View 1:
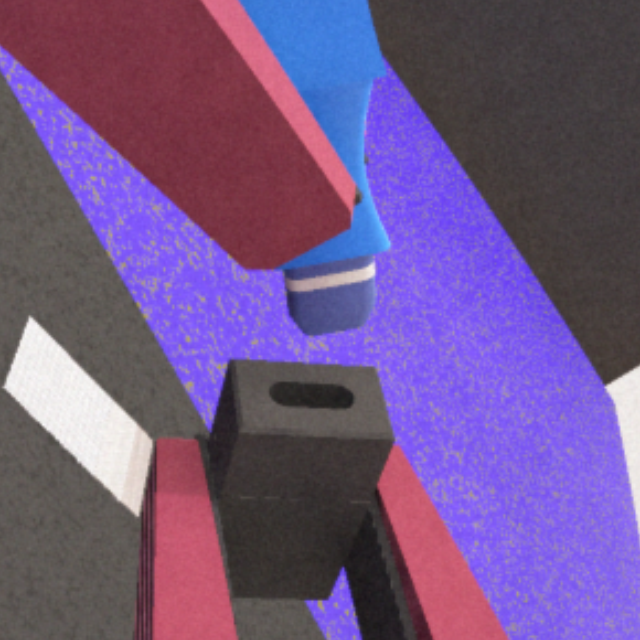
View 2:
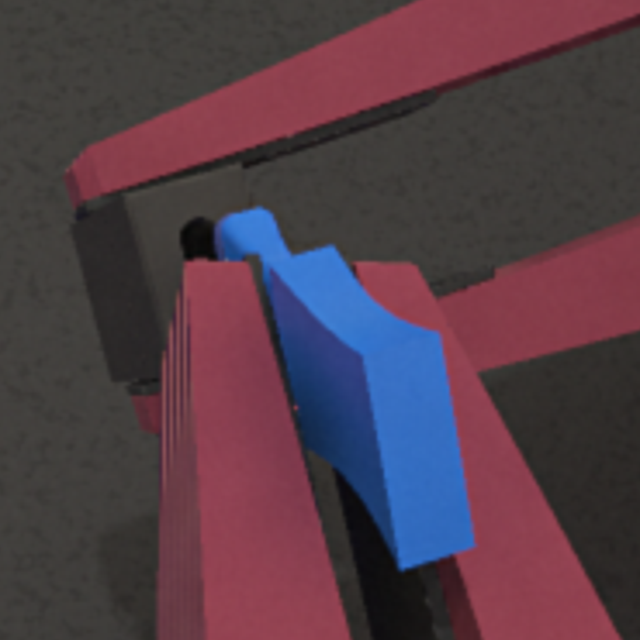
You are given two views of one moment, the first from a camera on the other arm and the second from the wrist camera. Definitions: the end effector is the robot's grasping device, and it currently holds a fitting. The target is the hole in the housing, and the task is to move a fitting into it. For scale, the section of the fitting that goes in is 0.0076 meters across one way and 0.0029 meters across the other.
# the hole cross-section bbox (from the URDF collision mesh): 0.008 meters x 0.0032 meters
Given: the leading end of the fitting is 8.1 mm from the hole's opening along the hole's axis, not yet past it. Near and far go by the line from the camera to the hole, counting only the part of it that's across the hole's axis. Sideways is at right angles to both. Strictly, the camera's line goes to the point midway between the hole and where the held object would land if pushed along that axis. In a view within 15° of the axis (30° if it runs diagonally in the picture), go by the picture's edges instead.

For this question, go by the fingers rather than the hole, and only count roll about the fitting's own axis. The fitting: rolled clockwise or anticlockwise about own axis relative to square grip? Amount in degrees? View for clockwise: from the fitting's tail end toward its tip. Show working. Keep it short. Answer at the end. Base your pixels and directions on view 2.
Across its tip, its midline runs from (220, 263) to (249, 255)
Square in the fingers, that would run from (220, 259) to (249, 259)
So it's rolled about 16° anticlockwise
Answer: 16 degrees anticlockwise
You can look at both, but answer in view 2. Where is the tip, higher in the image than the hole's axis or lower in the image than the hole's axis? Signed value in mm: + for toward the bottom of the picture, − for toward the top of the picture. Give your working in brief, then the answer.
Tip at (234, 259), hole at (209, 268)
Gap along the axis ≈ 8.1 mm
Pushed straight in, it lands at (206, 268)
Its miss has a component of 0.7 px toward the top of the picture
Scale that way ≈ 13.34 px/mm
Offset = 0.7 / 13.34 = 0.1 mm
Answer: -0.1
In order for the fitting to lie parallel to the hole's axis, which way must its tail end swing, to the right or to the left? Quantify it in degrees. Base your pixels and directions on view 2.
2 degrees right
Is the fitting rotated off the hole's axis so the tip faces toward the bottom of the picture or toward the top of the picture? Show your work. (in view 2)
Tip at (234, 259)
30 mm back along its center line: (352, 382)
If it were straight, that would be at (372, 213)
The difference has a component of 166.8 px toward the bottom of the picture
At about 18.06 px/mm, that's 166.8 / 18.06 = 9.2 mm
Its tail end leans asin(9.2 / 30) = 18° that way, so its tip points toward the top of the picture
Answer: up
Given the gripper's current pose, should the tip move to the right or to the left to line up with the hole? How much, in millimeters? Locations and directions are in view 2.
0.2 mm right
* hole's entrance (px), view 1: (312, 395)
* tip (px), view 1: (334, 325)
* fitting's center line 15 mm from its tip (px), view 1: (318, 170)
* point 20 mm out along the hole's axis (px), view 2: (283, 244)
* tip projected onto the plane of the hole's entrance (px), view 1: (312, 394)
